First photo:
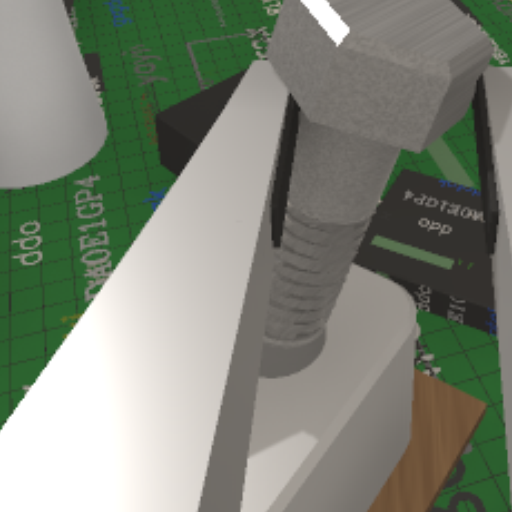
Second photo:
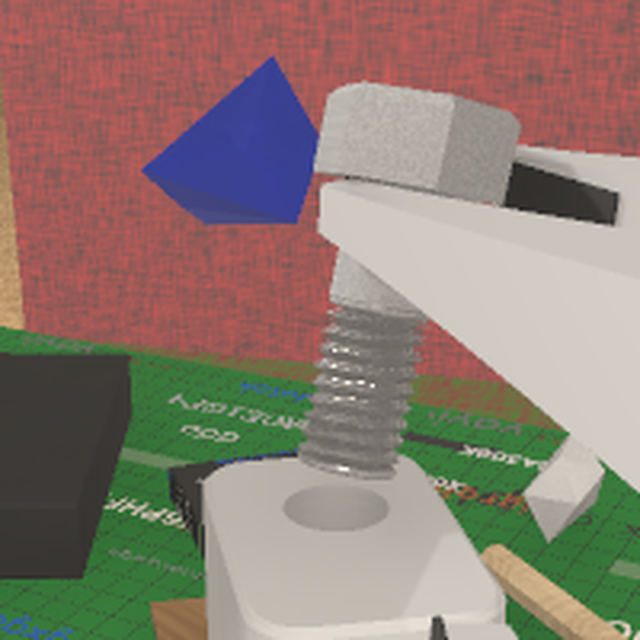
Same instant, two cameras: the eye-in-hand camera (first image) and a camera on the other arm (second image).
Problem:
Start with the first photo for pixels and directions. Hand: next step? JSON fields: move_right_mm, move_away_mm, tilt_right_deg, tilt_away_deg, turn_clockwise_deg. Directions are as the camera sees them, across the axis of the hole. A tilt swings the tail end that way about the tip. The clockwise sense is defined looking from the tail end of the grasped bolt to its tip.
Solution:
{"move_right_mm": -0.6, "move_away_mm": 1.8, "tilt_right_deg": -19, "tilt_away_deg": -1, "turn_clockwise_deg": 0}
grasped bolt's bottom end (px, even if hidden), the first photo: (277, 310)
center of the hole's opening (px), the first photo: (275, 335)
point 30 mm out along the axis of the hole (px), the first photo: (269, 220)
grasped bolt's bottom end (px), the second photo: (345, 467)
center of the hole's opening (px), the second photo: (336, 507)
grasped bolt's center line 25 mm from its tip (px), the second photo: (373, 338)
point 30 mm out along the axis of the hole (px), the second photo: (338, 362)
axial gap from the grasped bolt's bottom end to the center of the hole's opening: 8.8 mm
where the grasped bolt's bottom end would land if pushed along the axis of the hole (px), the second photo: (345, 508)
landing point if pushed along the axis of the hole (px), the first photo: (278, 341)
